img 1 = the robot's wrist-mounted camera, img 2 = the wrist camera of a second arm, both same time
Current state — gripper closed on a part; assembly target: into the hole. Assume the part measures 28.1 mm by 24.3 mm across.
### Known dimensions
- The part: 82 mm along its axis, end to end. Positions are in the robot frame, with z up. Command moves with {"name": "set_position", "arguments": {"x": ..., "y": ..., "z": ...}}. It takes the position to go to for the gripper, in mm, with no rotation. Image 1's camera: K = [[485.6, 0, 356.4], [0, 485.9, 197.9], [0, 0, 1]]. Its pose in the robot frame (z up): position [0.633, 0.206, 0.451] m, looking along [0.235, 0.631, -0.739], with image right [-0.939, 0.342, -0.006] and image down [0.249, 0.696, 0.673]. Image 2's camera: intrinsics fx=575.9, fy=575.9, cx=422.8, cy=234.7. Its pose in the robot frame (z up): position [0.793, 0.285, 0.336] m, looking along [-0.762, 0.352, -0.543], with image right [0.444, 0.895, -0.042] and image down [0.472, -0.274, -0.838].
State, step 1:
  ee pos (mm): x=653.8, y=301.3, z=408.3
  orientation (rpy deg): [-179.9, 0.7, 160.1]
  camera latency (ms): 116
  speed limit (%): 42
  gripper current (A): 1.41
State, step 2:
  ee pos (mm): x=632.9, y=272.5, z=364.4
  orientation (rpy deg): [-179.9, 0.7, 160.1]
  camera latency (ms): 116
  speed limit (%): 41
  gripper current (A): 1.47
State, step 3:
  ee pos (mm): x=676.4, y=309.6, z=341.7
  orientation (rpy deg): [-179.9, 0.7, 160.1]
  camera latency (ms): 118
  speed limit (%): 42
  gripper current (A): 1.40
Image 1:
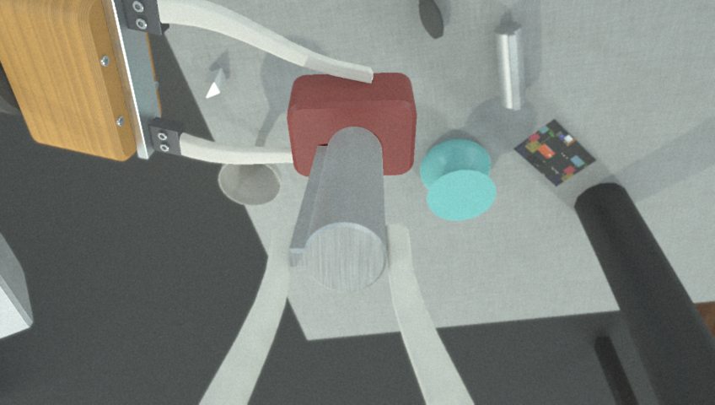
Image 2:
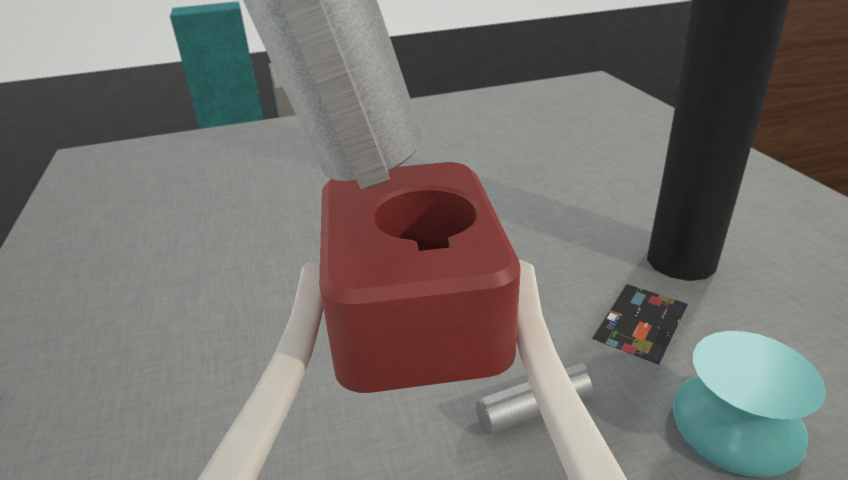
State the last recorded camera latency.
118 ms
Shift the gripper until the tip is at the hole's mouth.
{"name": "set_position", "arguments": {"x": 680.1, "y": 320.3, "z": 325.3}}
